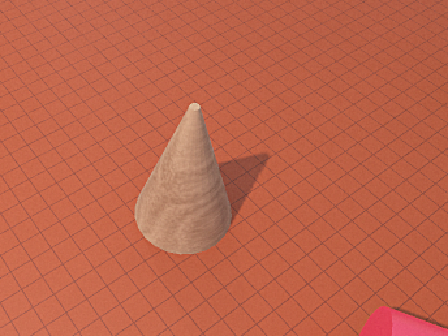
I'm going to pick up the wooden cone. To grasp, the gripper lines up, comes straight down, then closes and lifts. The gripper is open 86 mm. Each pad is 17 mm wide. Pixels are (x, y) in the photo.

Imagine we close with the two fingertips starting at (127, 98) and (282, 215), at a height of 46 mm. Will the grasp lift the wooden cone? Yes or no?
Yes
